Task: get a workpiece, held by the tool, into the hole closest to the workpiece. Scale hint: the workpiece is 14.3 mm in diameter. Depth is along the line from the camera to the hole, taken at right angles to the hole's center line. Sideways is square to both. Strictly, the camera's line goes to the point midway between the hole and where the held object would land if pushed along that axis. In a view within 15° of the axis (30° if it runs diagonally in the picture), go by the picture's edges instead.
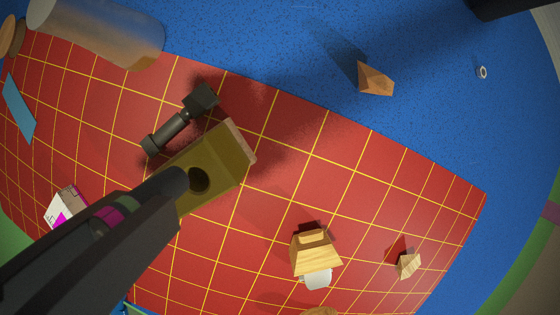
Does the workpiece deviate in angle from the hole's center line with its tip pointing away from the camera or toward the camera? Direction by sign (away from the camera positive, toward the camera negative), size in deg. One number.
-3
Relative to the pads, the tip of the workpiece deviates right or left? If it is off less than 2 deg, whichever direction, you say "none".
none
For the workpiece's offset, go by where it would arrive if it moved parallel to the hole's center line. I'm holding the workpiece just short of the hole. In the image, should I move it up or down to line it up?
down
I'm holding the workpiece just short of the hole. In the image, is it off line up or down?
up
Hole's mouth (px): [195, 180]
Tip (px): [176, 179]
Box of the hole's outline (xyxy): [183, 167, 208, 193]
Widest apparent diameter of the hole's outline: 28 px
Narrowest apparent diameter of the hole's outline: 23 px
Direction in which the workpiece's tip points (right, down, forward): [0.11, -0.27, 0.96]
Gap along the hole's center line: 18 mm
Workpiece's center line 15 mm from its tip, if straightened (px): [161, 193]
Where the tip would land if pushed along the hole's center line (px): [191, 167]
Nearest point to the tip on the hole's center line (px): [182, 194]
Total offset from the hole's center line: 8 mm
